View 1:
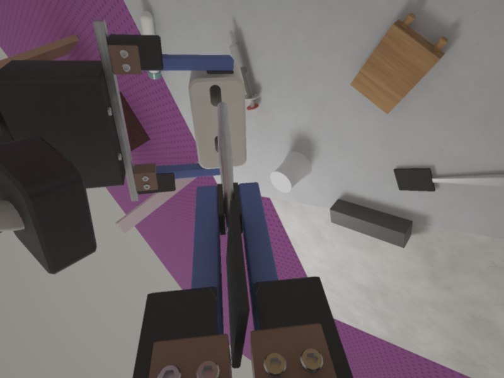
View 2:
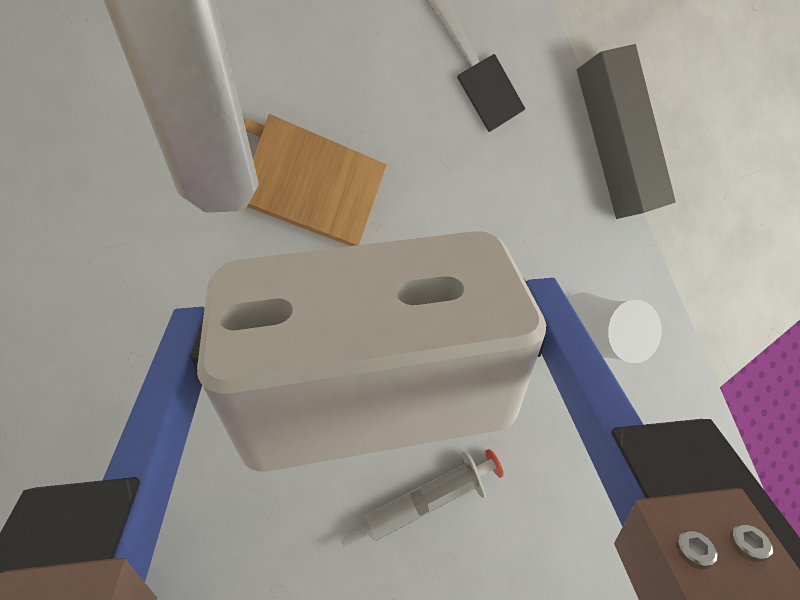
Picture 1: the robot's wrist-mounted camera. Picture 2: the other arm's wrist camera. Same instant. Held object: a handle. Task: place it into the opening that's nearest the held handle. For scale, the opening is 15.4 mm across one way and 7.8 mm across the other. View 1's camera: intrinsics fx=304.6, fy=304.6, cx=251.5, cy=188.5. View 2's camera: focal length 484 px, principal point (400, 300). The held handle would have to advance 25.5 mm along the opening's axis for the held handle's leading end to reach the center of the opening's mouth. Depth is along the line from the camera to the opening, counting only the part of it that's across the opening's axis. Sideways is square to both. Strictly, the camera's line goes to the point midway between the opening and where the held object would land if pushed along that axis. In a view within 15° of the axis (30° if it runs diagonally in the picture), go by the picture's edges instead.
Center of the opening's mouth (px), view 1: (215, 95)
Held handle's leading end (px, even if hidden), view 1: (221, 110)
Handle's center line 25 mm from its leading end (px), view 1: (223, 128)
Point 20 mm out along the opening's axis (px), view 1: (216, 107)
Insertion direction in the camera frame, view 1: [-0.11, -0.61, 0.78]
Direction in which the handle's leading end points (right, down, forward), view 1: [-0.11, -0.62, 0.78]
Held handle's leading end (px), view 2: (224, 205)
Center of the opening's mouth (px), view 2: (256, 313)
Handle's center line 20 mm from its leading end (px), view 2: (190, 96)
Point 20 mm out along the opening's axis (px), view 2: (233, 241)
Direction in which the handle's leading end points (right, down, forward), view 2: [0.00, 0.69, 0.72]
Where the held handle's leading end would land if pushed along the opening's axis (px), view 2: (254, 302)
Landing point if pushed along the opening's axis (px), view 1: (220, 95)
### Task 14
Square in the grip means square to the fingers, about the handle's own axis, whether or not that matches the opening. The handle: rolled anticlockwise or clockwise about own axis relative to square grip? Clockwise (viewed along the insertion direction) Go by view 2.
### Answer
Clockwise
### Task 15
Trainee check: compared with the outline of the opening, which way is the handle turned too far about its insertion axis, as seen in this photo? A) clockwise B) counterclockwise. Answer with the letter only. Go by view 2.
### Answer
A
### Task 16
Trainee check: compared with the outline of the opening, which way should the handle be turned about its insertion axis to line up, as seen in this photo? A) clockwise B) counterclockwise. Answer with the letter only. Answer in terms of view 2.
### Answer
B
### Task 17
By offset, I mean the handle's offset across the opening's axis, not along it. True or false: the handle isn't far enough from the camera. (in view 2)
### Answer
False
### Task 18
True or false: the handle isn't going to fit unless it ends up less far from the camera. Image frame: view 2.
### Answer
True
